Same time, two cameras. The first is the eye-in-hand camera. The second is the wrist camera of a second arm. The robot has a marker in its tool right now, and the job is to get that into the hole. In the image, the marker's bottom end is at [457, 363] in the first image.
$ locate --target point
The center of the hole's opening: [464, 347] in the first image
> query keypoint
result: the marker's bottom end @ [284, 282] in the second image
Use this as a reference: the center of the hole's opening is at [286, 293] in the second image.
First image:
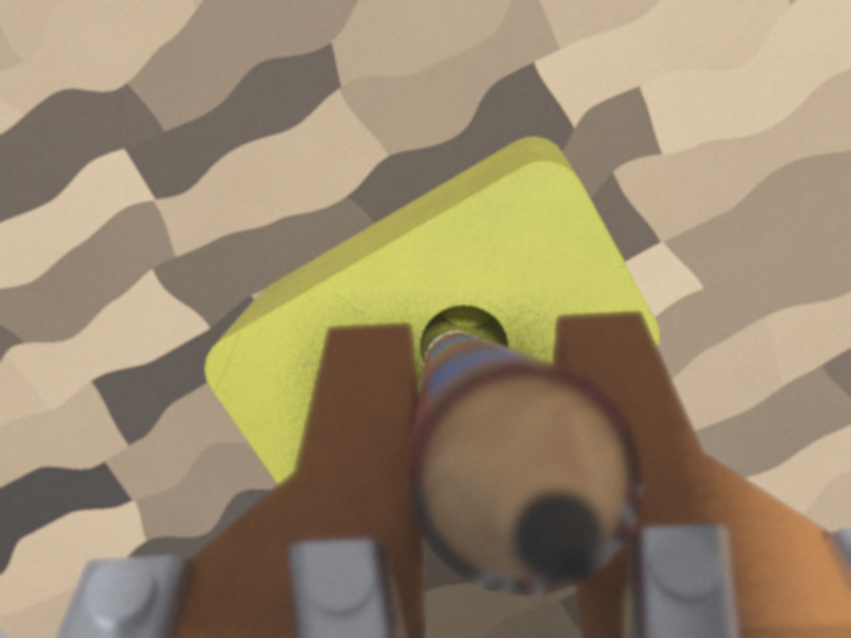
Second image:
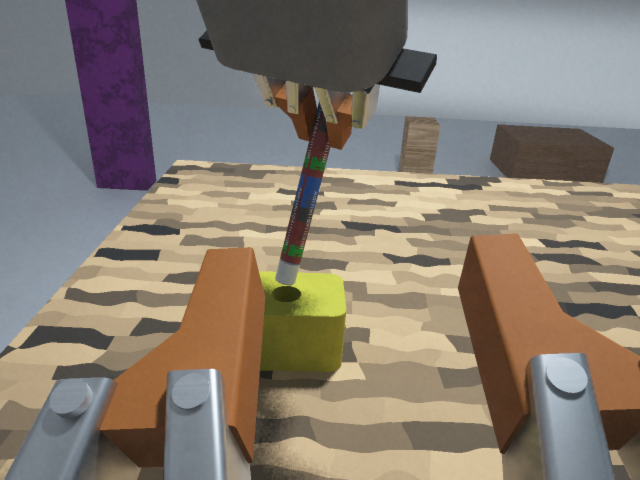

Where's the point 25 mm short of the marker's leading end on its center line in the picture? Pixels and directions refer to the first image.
[461, 370]

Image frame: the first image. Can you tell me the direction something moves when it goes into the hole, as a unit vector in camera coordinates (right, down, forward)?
[0.08, -0.31, 0.95]

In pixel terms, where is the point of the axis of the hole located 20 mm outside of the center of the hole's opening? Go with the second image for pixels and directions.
[287, 266]

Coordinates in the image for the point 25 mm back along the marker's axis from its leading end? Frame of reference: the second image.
[294, 243]

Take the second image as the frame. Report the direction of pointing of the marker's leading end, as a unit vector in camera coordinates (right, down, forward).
[-0.25, 0.94, 0.21]

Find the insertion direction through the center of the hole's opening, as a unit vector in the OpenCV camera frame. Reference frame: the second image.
[-0.05, 0.89, 0.46]

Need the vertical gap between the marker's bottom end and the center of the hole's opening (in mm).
8.5 mm

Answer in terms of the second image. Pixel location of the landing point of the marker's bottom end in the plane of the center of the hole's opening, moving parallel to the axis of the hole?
[284, 293]

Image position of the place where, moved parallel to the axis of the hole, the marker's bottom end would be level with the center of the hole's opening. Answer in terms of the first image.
[458, 348]

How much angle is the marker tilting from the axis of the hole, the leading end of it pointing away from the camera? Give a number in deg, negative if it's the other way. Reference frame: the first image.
18

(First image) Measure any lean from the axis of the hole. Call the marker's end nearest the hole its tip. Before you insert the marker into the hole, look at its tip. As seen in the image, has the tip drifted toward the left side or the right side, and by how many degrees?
The left side, 2 degrees

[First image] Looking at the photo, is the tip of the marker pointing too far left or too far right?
It's pointing too far left.

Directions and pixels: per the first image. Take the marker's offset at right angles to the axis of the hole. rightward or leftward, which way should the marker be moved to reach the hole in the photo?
rightward

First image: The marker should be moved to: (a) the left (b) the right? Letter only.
b

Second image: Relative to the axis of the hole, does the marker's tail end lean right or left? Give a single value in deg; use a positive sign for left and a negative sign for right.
-13

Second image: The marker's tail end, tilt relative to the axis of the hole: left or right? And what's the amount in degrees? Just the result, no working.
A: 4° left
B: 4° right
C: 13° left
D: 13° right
D
